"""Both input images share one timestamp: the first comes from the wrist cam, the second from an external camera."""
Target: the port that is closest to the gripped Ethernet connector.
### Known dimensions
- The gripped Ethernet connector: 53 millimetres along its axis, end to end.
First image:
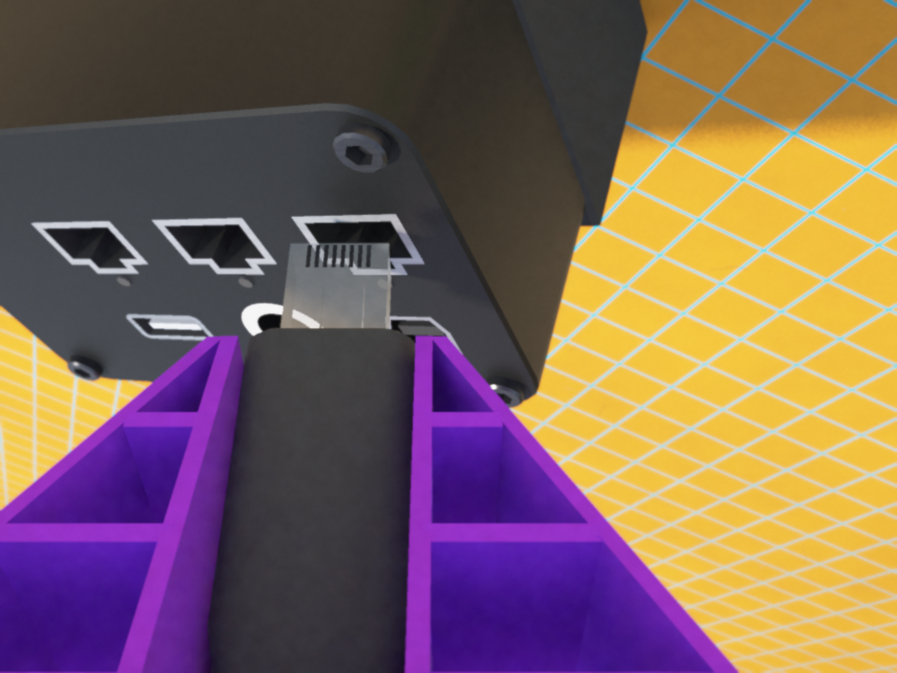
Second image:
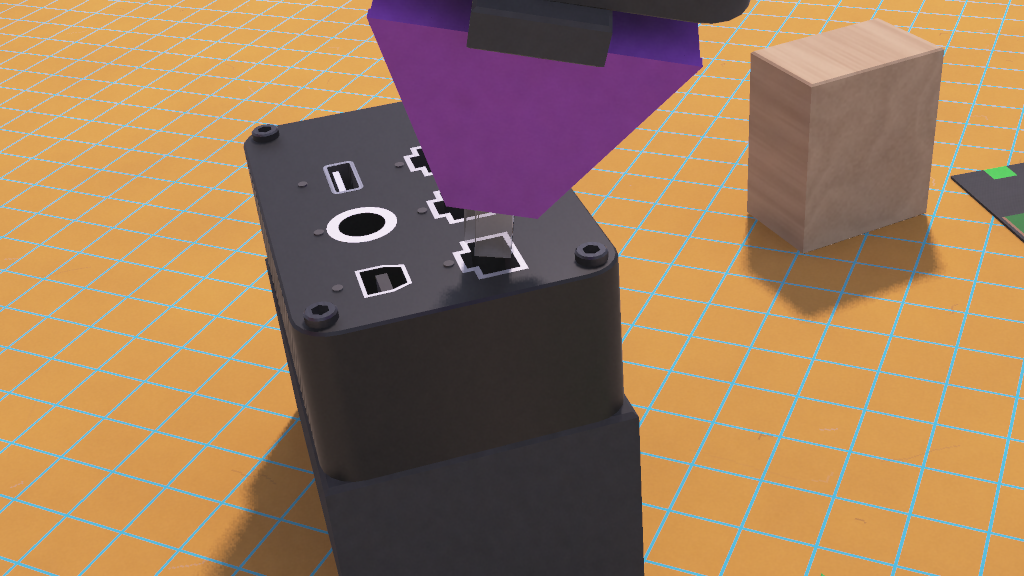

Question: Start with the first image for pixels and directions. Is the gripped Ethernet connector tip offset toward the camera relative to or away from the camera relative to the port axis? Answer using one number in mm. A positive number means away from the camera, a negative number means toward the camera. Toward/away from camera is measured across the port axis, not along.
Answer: -0.3
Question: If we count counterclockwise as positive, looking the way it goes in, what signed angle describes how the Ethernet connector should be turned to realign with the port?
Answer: 20°
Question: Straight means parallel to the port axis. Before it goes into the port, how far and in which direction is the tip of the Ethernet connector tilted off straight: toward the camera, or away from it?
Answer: 11° away from the camera
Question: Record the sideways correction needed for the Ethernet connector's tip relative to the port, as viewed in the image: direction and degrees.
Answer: Right, 13°
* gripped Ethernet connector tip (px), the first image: (341, 260)
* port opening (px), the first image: (358, 240)
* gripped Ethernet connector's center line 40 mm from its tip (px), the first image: (318, 568)
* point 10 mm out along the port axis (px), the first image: (332, 306)
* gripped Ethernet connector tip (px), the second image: (494, 235)
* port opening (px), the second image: (493, 255)
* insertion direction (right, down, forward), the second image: [0.08, 0.84, 0.54]
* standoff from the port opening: 3.8 mm
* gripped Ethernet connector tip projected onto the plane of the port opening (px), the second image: (496, 252)
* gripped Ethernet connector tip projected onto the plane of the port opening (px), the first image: (351, 236)
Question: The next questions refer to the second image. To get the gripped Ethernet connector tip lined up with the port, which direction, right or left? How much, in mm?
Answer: left, 0.7 mm
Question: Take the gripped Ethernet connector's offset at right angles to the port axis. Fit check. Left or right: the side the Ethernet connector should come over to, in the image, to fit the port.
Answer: Left
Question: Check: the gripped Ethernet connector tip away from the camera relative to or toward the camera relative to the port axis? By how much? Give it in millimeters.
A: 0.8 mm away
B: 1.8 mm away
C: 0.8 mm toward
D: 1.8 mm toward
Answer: A
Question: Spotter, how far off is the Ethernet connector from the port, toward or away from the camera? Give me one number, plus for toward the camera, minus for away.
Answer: -0.8 mm
